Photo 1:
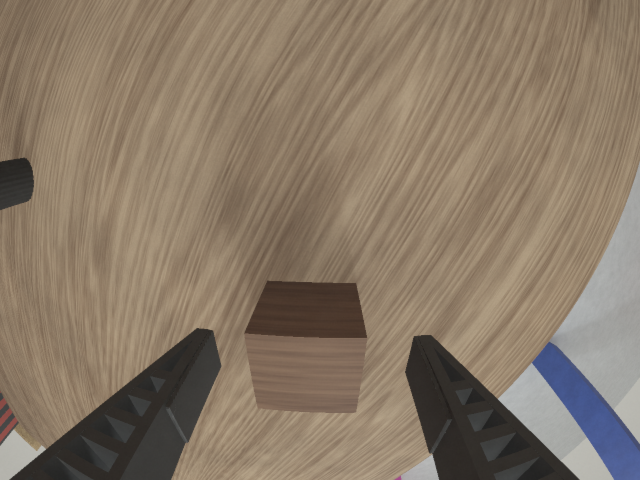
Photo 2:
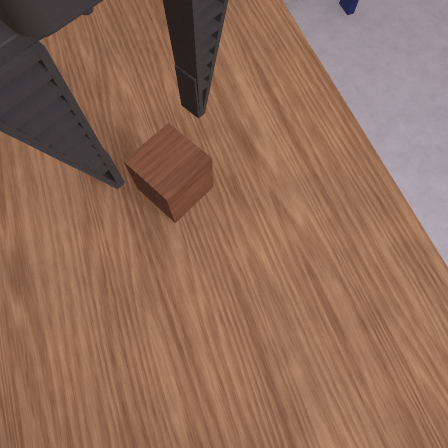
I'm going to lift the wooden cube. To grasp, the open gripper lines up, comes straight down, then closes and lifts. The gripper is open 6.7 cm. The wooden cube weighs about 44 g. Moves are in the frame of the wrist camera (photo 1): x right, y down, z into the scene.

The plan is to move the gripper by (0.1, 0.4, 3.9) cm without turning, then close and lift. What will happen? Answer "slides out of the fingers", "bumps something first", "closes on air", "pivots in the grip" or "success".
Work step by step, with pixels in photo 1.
Open fingertips: (247, 327) and (385, 330)
Their height above the table: 0.8 cm
Way in: clear.
The fingers overlap it by 3.4 cm from their tips.
Width at the pads: 4.1 cm
Once gripped, the pads press on it head-on.
Weight: about 44 g
Center of mass: (308, 345), 0.1 cm horizontally from the middle of where it's gripped
The pads can hold that.
Answer: success

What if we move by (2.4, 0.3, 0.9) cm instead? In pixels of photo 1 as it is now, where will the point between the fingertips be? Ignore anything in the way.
(377, 353)

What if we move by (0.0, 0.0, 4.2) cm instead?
(314, 321)

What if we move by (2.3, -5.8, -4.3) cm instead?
(430, 135)
